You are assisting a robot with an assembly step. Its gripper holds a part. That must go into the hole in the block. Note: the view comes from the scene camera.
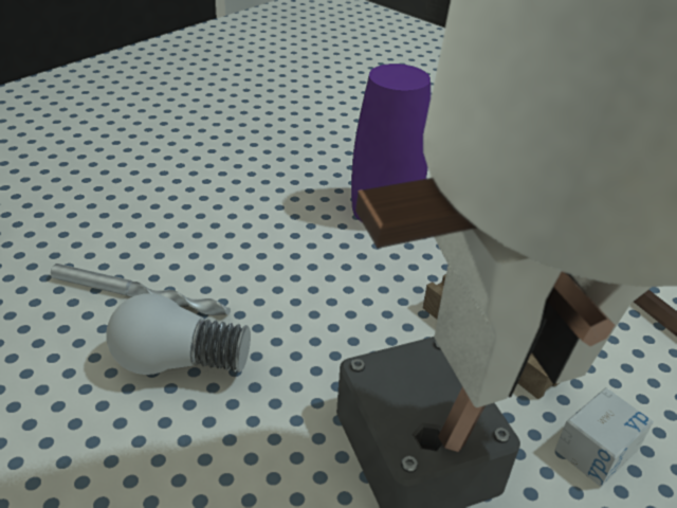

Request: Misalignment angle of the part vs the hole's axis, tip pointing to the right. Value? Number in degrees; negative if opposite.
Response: -10
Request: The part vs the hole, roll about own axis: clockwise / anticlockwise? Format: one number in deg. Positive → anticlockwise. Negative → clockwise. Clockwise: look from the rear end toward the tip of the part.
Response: 0
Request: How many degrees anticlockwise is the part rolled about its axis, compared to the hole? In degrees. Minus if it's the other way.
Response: 0
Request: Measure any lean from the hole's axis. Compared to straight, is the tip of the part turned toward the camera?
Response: Yes
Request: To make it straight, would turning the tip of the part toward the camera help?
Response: No
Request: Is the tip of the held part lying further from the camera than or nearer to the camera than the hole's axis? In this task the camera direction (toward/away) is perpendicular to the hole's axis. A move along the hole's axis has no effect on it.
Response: nearer
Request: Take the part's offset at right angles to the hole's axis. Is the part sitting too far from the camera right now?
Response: No
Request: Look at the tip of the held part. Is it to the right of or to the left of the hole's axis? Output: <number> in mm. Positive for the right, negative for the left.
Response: 6
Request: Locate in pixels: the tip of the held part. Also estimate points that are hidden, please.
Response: (451, 441)
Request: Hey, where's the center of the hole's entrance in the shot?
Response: (430, 436)
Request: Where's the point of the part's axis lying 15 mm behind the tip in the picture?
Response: (468, 406)
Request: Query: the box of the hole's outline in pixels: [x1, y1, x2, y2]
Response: [416, 425, 444, 448]
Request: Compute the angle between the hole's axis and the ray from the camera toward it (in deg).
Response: 37°
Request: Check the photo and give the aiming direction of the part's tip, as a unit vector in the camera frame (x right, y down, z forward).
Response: [-0.24, 0.80, 0.55]
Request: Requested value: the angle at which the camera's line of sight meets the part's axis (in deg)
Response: 46°
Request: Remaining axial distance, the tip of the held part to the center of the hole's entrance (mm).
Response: 2 mm
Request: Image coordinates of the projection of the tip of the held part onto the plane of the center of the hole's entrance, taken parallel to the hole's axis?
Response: (449, 446)
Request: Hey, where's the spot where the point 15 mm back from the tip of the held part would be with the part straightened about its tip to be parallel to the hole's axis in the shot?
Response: (459, 408)
